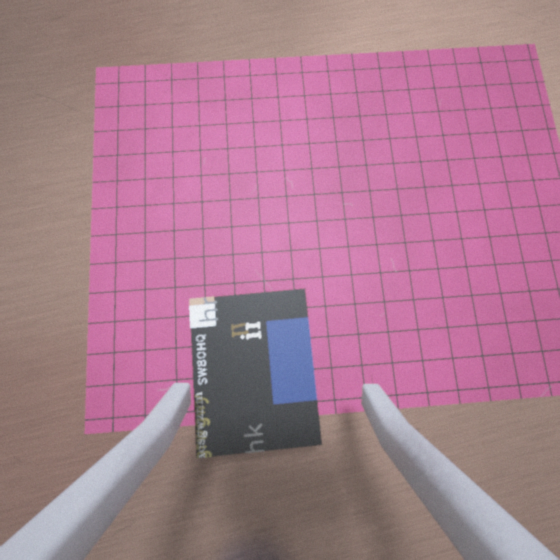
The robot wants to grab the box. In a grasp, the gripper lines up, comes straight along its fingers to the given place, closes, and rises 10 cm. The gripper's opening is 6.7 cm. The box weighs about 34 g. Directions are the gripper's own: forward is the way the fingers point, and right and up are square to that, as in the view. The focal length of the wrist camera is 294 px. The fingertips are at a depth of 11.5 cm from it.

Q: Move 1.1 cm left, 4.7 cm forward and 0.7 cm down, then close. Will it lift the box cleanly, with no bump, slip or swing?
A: Yes.
